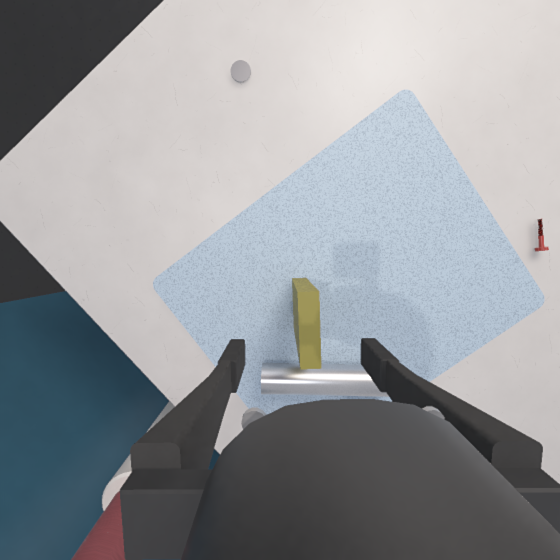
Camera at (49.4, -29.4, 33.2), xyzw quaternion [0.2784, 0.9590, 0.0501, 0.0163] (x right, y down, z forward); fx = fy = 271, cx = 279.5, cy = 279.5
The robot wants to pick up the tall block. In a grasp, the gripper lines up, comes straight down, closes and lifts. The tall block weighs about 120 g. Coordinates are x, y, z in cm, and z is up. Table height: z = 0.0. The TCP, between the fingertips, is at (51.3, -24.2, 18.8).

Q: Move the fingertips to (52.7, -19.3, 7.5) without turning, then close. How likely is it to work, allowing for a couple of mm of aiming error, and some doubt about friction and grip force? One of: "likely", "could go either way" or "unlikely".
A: could go either way

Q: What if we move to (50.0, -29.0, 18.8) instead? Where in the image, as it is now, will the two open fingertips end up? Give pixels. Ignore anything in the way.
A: (216, 265) and (335, 264)

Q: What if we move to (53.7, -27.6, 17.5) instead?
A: (181, 318) and (288, 317)
